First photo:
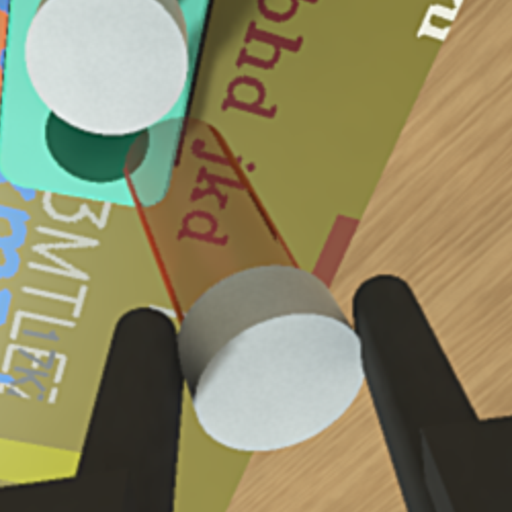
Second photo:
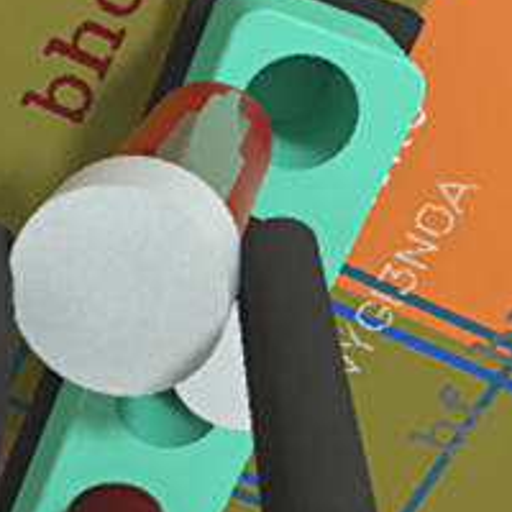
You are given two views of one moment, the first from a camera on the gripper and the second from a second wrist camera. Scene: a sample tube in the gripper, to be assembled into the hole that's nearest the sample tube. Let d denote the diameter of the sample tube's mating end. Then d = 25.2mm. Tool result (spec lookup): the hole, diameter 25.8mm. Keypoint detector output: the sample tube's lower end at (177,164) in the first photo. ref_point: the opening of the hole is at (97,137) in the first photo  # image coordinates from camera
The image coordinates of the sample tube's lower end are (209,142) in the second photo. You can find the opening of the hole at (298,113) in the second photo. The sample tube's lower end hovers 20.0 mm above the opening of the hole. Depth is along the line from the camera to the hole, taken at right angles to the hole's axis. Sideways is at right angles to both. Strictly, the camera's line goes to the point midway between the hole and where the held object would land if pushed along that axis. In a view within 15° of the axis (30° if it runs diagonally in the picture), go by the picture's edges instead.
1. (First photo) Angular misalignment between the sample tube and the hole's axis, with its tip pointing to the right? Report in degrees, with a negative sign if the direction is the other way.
-13

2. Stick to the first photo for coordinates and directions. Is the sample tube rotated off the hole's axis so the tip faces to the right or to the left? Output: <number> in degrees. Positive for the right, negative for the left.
-13

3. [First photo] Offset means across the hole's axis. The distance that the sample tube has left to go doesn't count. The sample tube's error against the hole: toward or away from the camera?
Toward

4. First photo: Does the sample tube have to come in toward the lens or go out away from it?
out

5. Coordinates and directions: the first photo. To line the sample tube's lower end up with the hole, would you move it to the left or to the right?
left

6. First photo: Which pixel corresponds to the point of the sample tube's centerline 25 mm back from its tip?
(203,220)

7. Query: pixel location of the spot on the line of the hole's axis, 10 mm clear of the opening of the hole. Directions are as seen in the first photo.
(94,155)

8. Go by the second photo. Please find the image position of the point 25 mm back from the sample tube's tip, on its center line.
(187,179)

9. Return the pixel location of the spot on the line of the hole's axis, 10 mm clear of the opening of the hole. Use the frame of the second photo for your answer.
(305,127)

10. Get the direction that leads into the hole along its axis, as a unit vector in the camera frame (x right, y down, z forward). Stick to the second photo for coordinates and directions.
[0.00, -0.39, 0.92]

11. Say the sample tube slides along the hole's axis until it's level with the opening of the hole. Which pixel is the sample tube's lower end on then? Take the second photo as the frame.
(203,112)

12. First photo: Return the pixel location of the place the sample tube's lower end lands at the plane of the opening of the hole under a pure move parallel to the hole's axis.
(177,127)

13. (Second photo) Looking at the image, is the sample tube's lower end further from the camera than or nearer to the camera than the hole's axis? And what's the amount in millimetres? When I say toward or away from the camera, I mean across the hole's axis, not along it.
7 mm nearer
